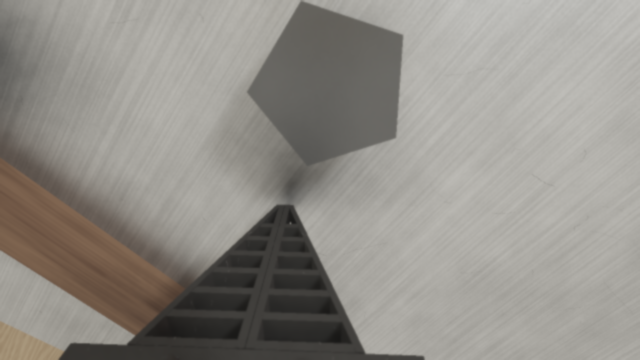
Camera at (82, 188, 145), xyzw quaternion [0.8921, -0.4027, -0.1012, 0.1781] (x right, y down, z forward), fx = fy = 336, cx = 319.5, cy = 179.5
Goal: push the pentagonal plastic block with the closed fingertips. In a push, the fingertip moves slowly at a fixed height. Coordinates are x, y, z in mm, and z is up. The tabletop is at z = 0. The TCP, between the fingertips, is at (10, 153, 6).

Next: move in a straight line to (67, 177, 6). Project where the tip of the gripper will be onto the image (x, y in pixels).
(327, 82)

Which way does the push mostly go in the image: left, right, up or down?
up

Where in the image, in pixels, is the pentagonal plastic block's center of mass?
(330, 83)

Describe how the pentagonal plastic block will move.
It slides along with almost no turn.

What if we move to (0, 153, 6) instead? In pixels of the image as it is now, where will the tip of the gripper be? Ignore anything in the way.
(273, 223)

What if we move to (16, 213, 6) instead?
(185, 118)
